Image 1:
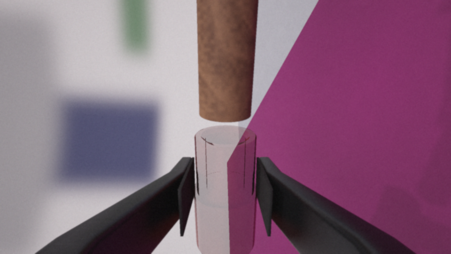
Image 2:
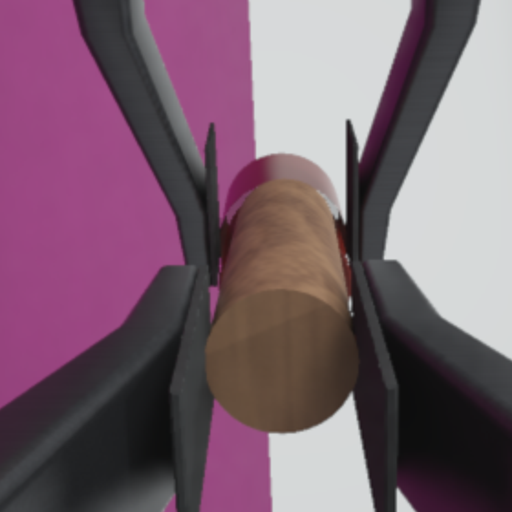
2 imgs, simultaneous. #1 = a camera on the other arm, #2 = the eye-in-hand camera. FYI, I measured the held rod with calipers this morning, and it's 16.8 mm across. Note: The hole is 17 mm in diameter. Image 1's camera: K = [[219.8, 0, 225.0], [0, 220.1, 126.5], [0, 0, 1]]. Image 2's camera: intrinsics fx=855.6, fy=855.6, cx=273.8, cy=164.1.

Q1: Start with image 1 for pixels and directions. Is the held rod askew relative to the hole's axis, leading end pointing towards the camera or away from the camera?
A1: Away
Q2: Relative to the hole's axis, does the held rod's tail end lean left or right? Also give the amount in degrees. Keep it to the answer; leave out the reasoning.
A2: Right, 1°
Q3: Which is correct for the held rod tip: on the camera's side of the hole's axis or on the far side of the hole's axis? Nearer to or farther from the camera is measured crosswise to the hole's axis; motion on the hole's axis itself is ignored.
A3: Camera's side
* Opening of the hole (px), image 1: [225, 134]
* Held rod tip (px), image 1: [225, 113]
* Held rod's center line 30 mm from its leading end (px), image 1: [227, 9]
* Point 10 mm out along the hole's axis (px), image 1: [225, 111]
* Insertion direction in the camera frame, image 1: [0.00, 0.95, 0.32]
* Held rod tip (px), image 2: [285, 226]
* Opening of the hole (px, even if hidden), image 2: [285, 286]
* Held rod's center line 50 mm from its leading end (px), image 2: [282, 340]
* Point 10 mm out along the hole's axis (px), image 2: [286, 307]
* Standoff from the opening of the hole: 14 mm
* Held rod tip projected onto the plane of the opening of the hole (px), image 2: [283, 204]
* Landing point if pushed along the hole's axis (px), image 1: [225, 151]
